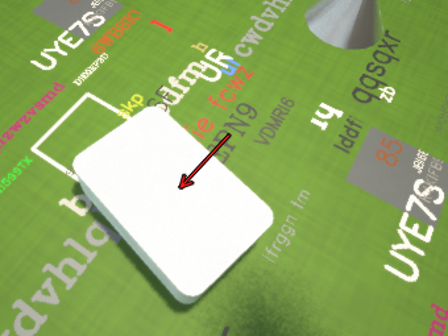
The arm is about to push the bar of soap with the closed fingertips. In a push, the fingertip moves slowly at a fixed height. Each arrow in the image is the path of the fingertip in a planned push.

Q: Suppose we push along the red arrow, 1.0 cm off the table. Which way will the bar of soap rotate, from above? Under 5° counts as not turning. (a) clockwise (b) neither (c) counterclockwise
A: b
